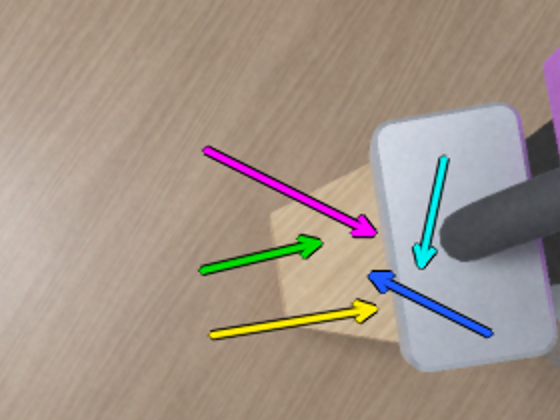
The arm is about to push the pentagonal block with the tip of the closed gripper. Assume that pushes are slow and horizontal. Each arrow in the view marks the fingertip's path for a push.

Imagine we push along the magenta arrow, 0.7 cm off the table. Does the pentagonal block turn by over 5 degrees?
Yes
